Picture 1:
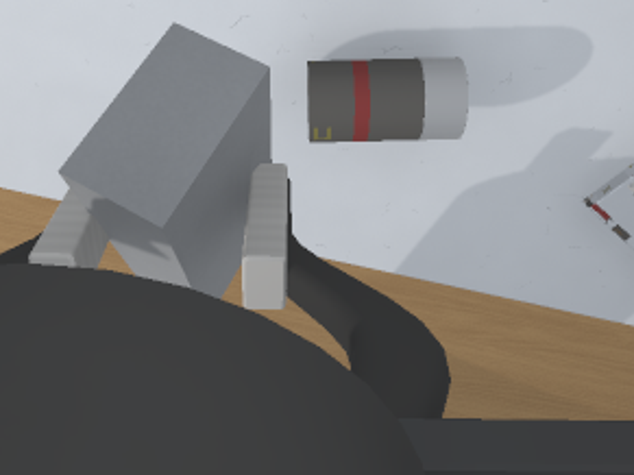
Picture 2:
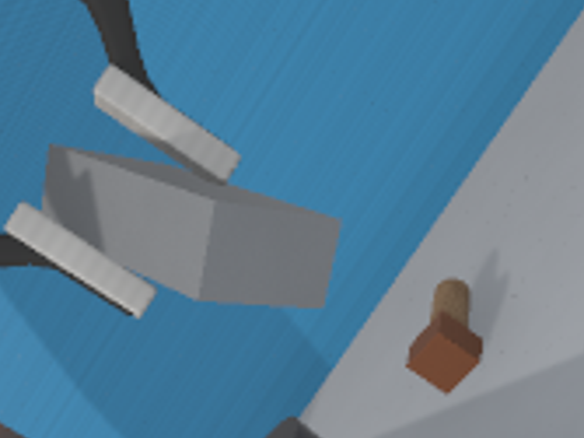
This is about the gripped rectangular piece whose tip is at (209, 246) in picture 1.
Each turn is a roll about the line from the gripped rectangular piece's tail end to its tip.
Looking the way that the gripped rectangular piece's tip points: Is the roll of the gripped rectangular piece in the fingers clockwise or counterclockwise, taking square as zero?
clockwise
